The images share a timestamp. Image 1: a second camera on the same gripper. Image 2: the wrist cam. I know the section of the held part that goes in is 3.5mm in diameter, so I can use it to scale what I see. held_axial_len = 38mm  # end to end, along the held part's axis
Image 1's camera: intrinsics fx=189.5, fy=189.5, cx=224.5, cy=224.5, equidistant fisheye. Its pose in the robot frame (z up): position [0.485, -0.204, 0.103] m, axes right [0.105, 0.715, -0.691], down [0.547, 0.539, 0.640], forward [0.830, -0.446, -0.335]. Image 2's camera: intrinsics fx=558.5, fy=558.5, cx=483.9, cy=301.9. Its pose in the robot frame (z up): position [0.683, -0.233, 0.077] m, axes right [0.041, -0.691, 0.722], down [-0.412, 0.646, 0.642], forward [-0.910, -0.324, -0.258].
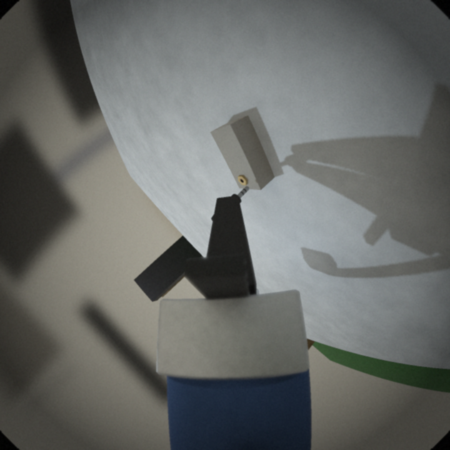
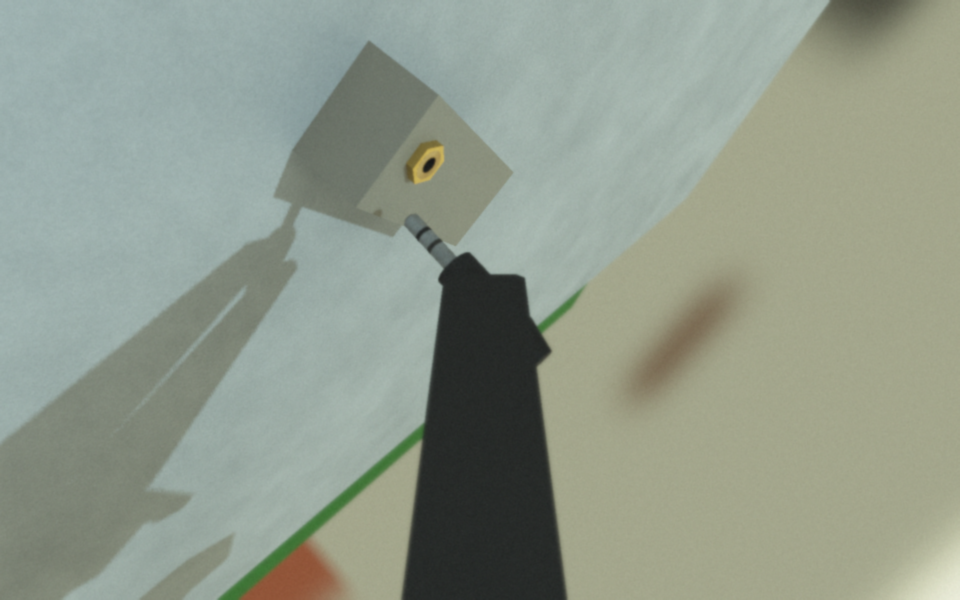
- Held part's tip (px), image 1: [247, 187]
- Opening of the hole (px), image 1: [241, 180]
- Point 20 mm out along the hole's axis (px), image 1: [224, 195]
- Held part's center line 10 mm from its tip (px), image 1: [240, 195]
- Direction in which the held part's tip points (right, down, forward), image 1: [0.63, -0.66, 0.41]
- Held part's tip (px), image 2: [409, 218]
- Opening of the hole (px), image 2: [428, 165]
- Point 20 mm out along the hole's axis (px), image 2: [500, 224]
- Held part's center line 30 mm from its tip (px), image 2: [510, 327]
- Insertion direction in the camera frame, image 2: [-0.72, -0.64, 0.26]
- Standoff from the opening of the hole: 5.0 mm
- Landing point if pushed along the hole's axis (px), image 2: [392, 203]
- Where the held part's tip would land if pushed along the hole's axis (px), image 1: [252, 184]
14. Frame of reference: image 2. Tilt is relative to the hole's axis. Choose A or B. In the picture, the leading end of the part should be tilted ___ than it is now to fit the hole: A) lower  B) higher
A
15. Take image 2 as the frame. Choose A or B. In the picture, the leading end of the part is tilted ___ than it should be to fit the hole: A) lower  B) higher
B
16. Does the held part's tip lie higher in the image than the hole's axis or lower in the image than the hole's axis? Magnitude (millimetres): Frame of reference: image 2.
Lower, 10.7 mm
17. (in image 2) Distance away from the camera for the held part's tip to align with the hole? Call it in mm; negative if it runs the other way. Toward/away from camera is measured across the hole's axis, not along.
+1.6
